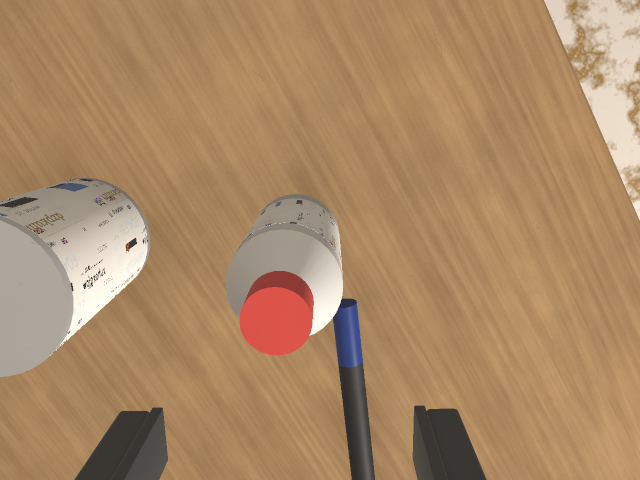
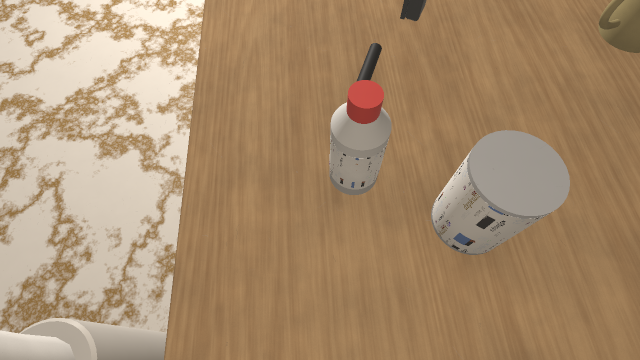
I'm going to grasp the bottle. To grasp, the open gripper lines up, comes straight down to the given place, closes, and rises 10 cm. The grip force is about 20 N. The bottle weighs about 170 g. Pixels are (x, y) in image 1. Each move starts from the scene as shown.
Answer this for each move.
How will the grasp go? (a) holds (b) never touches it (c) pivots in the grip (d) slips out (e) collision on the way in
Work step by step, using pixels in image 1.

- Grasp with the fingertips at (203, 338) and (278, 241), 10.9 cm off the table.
Way in: clear.
The fingers overlap it by 2.5 cm from their tips.
They meet a corner or a slope.
That's too steep for friction to hold.
Answer: d

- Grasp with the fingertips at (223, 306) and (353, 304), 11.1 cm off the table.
Way in: clear.
The fingers overlap it by 2.3 cm from their tips.
Width at the pads: 2.9 cm
Once gripped, the pads press on it about 20° from head-on.
Weight: about 170 g
Center of mass: (290, 262), 0.3 cm horizontally from the middle of where it's gripped
The pads can hold that.
Answer: a

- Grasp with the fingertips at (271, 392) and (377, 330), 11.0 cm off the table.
Way in: clear.
Between the pads: nothing. They close 1.2 cm to the side of it.
Answer: b

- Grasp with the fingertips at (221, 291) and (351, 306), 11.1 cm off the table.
Way in: clear.
The fingers overlap it by 2.3 cm from their tips.
Width at the pads: 2.8 cm
Once gripped, the pads press on it about 20° from head-on.
Weight: about 170 g
Center of mass: (290, 262), 0.1 cm horizontally from the middle of where it's gripped
The pads can hold that.
Answer: a

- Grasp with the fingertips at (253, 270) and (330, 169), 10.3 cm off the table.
Way in: a finger hits the bottle at (252, 308).
Answer: e
